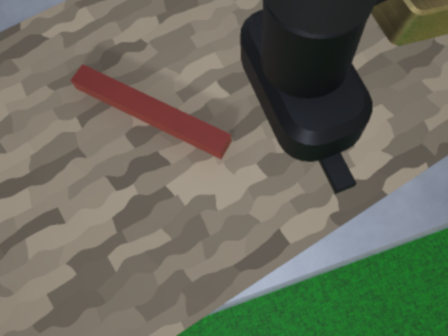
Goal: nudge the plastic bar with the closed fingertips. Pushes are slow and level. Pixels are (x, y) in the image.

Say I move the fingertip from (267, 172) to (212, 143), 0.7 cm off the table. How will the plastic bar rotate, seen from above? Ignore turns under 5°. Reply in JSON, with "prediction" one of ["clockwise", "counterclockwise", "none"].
{"prediction": "none"}
